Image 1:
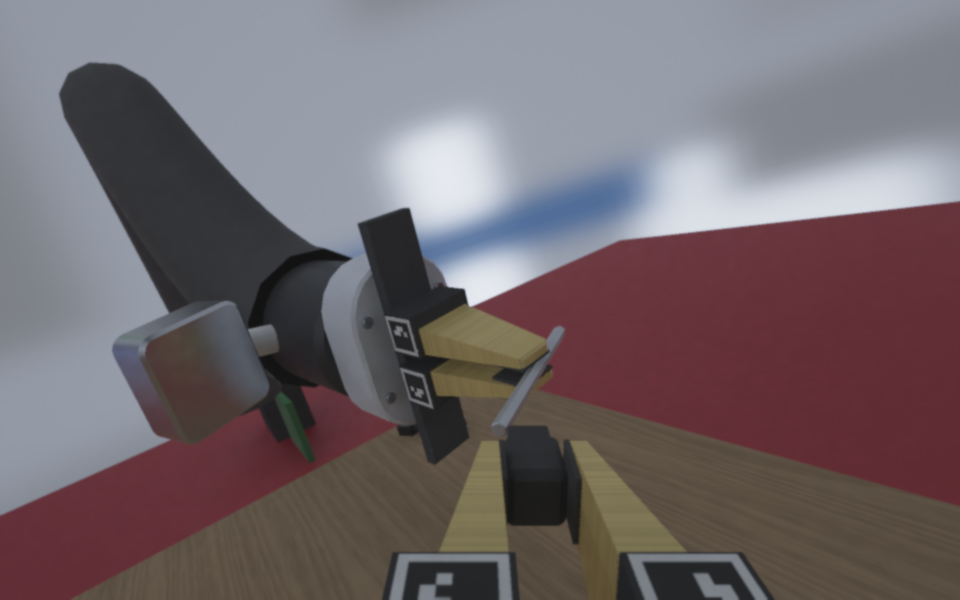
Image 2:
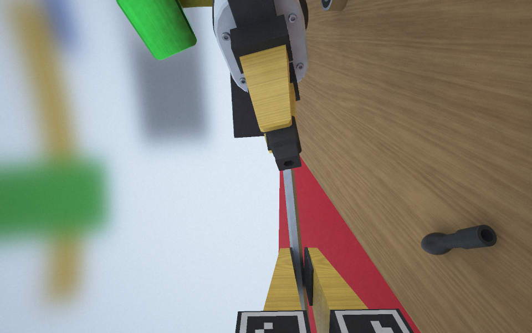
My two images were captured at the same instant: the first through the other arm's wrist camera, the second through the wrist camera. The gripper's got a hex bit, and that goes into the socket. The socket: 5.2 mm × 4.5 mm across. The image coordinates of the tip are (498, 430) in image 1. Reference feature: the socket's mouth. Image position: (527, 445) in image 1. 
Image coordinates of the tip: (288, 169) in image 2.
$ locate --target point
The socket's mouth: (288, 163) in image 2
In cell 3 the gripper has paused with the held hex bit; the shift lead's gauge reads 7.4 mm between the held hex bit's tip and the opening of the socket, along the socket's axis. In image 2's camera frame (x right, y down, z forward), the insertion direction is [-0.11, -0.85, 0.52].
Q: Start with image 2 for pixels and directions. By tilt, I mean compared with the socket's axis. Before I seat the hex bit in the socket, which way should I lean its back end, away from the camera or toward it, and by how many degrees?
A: Toward the camera, by 22 degrees.

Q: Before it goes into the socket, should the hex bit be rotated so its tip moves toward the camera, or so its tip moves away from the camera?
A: It should be rotated so its tip moves away from the camera.

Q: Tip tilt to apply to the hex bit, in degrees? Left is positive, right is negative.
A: +4°

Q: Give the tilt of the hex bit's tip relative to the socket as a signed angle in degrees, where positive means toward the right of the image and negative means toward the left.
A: +4°

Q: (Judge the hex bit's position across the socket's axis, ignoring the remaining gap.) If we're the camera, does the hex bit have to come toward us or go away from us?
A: away from us

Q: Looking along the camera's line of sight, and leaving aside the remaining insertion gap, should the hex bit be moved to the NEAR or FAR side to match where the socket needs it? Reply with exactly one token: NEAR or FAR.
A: FAR

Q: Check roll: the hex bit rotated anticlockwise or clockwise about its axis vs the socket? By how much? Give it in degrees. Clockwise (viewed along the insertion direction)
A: Clockwise, 2°

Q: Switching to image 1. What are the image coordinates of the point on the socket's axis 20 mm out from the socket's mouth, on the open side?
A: (521, 410)

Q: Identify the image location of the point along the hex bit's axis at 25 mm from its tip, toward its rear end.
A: (525, 387)

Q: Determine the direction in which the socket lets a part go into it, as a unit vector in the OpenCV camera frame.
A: [0.00, 0.24, -0.97]

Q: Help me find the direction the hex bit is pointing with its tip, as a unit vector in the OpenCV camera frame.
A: [-0.36, 0.32, -0.88]

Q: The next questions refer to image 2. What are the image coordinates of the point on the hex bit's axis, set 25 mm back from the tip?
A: (294, 229)

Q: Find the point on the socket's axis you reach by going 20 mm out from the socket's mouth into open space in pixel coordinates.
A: (295, 202)

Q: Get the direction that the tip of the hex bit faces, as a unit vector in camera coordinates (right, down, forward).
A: [-0.08, -0.98, 0.16]

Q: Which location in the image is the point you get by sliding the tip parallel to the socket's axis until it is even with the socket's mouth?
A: (286, 155)

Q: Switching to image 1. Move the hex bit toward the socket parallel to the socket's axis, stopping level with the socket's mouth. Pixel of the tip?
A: (499, 444)

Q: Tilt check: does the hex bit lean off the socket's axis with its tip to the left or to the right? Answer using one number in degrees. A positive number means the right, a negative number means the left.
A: -22

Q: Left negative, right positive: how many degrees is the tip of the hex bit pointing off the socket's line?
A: -22°
